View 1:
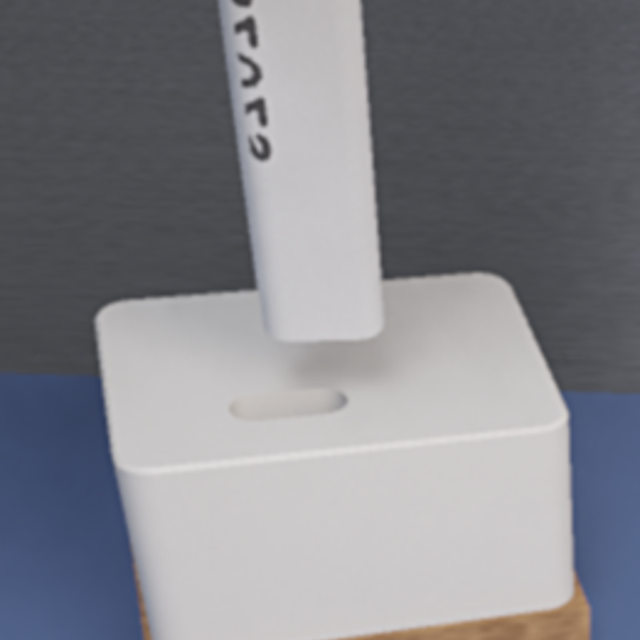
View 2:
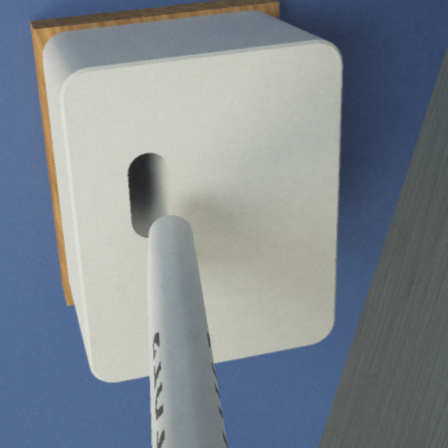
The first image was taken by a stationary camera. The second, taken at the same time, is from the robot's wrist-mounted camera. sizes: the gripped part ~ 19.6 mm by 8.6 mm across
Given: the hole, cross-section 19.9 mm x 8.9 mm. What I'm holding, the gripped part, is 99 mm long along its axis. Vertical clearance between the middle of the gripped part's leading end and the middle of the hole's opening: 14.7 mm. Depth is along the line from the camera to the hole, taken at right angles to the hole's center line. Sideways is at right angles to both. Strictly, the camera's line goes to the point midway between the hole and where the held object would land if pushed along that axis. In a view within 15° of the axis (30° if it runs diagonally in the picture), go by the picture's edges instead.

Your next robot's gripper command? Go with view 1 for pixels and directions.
Tilt the gripped part's rear end 12 degrees farther from the camera, pivoting on its leading end. Turn it 5 degrees counterclockwise, as seen from its rear end. Move the gripped part 7.4 mm left and 0.6 mm closer to the camera. Then push it straight in.
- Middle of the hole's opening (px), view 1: [289, 404]
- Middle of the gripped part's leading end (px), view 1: [323, 323]
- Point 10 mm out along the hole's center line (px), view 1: [281, 352]
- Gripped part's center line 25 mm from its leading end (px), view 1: [310, 198]
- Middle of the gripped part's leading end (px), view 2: [169, 259]
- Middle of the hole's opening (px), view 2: [150, 196]
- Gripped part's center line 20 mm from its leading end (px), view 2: [175, 317]
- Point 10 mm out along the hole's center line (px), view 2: [161, 216]
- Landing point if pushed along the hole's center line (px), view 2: [152, 227]
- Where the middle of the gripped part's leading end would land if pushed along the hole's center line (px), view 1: [333, 399]
